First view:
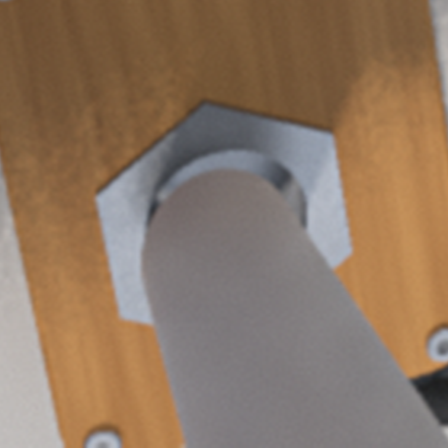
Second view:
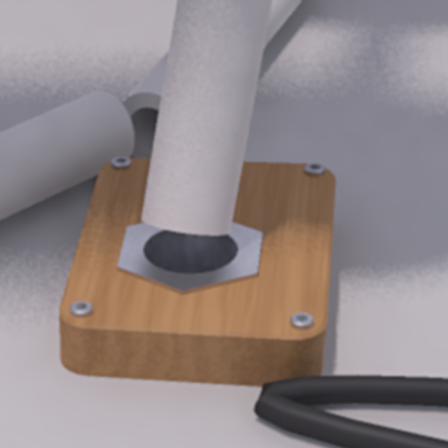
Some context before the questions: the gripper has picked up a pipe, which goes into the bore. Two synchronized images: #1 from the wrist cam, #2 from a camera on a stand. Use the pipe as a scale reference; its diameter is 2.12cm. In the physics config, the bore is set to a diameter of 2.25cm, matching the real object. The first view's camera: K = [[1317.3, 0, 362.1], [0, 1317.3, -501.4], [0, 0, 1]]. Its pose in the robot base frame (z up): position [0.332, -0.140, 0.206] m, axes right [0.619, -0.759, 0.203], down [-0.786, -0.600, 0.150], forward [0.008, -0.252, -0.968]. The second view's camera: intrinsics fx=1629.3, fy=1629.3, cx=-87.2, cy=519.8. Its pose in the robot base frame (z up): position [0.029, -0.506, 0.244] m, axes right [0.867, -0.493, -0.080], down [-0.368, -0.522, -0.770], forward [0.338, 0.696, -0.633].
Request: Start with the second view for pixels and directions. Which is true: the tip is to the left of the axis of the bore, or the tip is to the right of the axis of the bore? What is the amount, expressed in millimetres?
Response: Left, 1.4 mm
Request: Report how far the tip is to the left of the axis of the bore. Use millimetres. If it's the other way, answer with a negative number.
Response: +1.4
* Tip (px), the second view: (185, 225)
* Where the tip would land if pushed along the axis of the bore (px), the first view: (216, 224)
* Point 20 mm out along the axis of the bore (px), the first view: (244, 336)
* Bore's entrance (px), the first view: (227, 225)
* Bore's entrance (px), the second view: (190, 249)
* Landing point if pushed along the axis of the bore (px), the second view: (184, 247)
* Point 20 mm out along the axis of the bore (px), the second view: (192, 173)
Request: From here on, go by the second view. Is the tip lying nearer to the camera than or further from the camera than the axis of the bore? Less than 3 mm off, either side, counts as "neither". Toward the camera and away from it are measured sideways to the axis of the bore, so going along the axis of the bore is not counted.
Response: neither
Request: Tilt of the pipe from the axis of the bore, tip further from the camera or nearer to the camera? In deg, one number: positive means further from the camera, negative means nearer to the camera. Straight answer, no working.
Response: -20
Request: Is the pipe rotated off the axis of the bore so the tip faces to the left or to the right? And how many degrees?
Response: Left, 8°
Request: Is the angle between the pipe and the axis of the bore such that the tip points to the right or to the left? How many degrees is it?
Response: Left, 8°
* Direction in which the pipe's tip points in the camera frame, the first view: [-0.25, 0.22, 0.94]
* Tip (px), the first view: (220, 254)
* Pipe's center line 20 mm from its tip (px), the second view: (200, 140)
